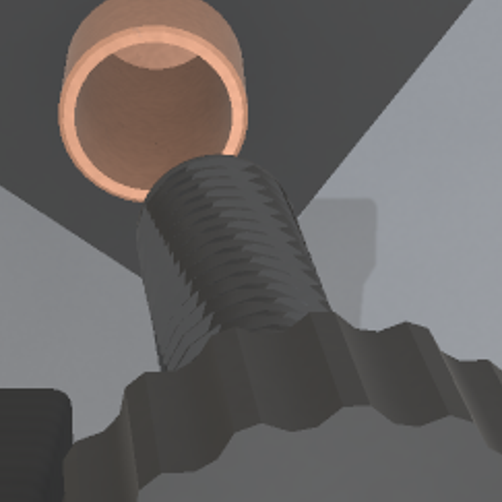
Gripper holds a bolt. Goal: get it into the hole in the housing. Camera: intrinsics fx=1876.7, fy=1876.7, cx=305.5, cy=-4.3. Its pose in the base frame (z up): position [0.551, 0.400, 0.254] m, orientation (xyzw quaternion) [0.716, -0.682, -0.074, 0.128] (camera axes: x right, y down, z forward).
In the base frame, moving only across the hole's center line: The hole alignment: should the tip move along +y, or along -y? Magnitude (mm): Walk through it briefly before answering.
Move right ≈ -4.6 mm, along [0.05, -1.00, 0.00]
Move farther from the camera ≈ -3.3 mm, along [-1.00, -0.05, 0.00]
y: -4.6 × -1.0 + -3.3 × -0.05 = 4.8 mm
Answer: 4.8 mm +y
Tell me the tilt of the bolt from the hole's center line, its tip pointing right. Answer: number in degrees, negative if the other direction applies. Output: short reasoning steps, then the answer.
Tip at (214, 224)
30 mm back along its center line: (271, 427)
If it were straight, that would be at (225, 429)
The difference has a component of 45.6 px right
At about 16.94 px/mm, that's 45.6 / 16.94 = 2.7 mm
Its tail end leans asin(2.7 / 30) = 5° that way, so its tip points left
Answer: -5
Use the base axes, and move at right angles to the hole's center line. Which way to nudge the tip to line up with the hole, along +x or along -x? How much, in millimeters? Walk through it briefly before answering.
Move right ≈ -4.6 mm, along [0.05, -1.00, 0.00]
Move farther from the camera ≈ -3.3 mm, along [-1.00, -0.05, 0.00]
x: -4.6 × 0.05 + -3.3 × -1.0 = 3.1 mm
Answer: 3.1 mm +x
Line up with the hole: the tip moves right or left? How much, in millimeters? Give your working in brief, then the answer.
Tip at (214, 224), hole at (153, 117)
Gap along the axis ≈ 14.3 mm
Pushed straight in, it lands at (210, 154)
Its miss has a component of 56.4 px right
Scale that way ≈ 12.34 px/mm
Offset = 56.4 / 12.34 = 4.6 mm
Answer: 4.6 mm left
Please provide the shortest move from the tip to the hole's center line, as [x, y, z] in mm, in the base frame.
[3.1, 4.7, 0.0]
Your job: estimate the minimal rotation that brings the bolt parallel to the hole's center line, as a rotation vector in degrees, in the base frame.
[-5, 0, 0]
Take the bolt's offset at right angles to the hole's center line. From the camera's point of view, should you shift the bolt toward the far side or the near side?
The near side
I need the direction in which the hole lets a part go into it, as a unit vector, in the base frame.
[0.00, 0.00, -1.00]
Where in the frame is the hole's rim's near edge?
(152, 42)
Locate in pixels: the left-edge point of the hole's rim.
(74, 118)
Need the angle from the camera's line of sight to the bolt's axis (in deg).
24
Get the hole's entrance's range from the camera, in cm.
15.3 cm
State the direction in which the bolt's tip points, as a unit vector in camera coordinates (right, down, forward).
[-0.16, -0.28, 0.95]
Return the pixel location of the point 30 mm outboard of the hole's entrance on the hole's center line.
(149, 275)
